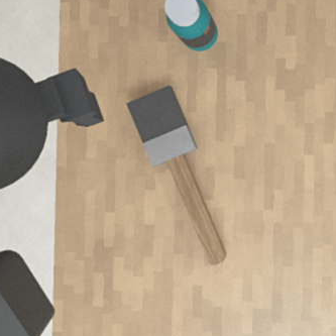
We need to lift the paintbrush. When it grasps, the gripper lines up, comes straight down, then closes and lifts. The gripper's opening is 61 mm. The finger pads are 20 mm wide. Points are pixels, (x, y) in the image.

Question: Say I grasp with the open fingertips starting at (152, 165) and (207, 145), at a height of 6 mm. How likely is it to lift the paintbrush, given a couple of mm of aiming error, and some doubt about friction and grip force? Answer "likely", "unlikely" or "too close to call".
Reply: too close to call
